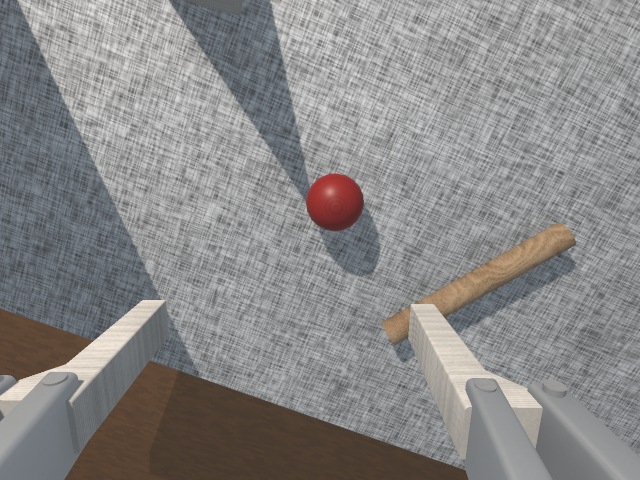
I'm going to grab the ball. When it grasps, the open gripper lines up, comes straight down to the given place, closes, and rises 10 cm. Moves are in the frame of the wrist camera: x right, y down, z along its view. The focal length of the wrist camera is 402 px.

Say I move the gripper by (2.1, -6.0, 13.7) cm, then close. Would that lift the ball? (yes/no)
yes

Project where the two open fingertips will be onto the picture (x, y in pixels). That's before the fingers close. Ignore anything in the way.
(274, 190) and (396, 192)

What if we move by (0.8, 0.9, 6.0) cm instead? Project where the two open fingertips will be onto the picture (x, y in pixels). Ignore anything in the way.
(229, 313) and (397, 315)

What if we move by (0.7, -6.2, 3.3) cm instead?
(214, 156) and (410, 159)

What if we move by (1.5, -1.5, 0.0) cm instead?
(209, 275) and (452, 278)

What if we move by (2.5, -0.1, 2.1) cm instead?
(252, 306) and (462, 309)
